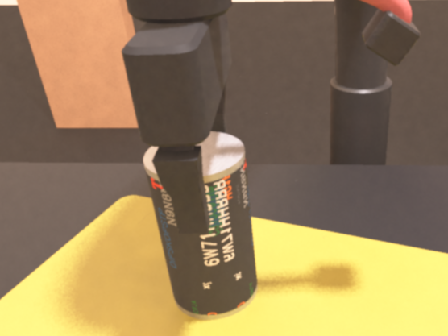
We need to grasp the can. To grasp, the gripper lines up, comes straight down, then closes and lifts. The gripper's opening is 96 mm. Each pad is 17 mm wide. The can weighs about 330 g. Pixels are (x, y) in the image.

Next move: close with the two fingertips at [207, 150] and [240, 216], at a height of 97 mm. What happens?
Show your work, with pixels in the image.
Way in: clear.
The fingers overlap it by 25 mm from their tips.
Width at the pads: 63 mm
Once gripped, the pads press on it about 15° from head-on.
Weight: about 330 g
Center of mass: [206, 227], 16 mm horizontally from the middle of where it's gripped
The pads can hold that.
Answer: It's held firmly, and lifts cleanly.
